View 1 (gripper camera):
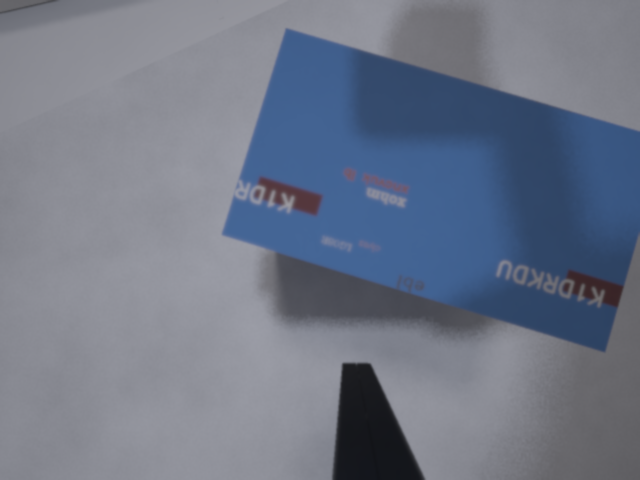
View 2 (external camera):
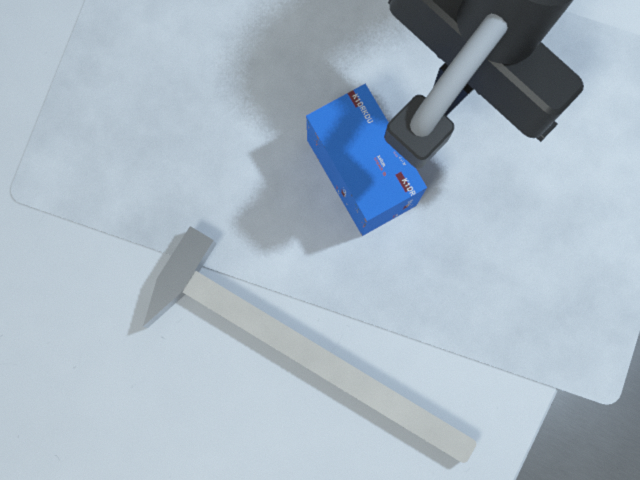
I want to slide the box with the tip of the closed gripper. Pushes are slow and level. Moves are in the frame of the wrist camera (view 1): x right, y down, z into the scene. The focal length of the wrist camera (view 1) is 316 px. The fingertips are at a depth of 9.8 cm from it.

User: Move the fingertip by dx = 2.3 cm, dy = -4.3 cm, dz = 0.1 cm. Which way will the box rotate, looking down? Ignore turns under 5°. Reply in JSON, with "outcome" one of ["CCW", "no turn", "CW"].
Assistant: {"outcome": "CCW"}

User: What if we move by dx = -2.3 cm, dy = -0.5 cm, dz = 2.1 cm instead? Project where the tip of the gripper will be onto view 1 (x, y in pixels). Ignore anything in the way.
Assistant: (288, 333)

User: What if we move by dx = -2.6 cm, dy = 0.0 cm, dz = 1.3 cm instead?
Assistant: (278, 355)

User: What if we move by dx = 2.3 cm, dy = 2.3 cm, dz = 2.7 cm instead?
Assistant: (406, 402)
